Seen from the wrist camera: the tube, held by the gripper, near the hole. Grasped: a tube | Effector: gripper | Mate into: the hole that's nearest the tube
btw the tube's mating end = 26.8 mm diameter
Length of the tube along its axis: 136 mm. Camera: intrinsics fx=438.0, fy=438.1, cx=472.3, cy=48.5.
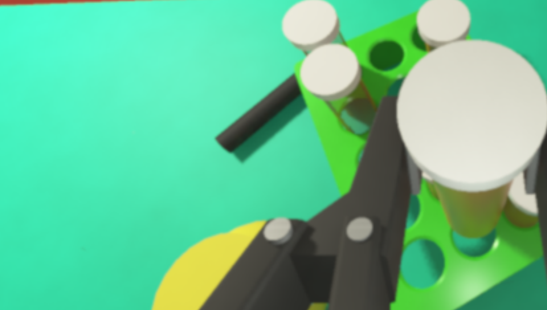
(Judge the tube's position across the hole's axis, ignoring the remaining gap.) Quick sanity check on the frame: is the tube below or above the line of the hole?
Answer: Above
